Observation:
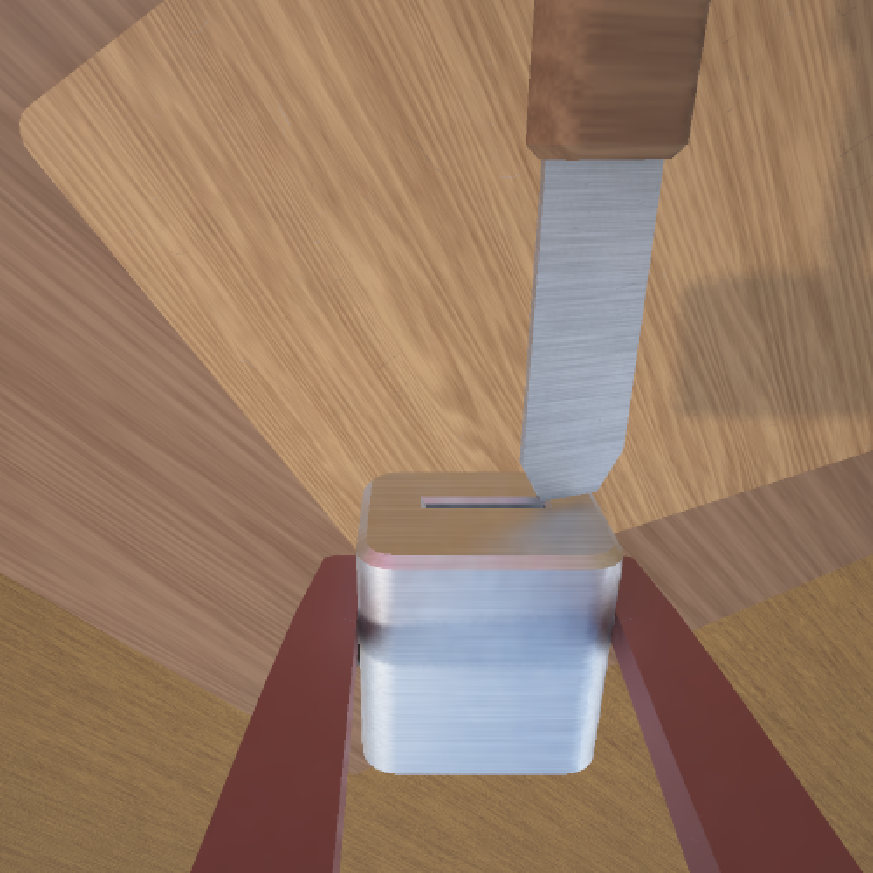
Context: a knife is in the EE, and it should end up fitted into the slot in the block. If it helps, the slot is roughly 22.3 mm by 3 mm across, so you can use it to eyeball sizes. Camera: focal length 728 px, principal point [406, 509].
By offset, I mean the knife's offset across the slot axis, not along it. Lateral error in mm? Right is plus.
14.9 mm
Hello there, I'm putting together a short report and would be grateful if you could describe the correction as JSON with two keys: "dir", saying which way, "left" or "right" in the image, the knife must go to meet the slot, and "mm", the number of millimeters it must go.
{"dir": "left", "mm": 14.9}
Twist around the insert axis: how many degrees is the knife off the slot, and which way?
19.7°, counterclockwise
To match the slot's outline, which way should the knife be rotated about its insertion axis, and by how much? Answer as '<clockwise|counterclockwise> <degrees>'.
clockwise 19.7
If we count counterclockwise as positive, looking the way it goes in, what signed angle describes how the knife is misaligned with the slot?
19.7°
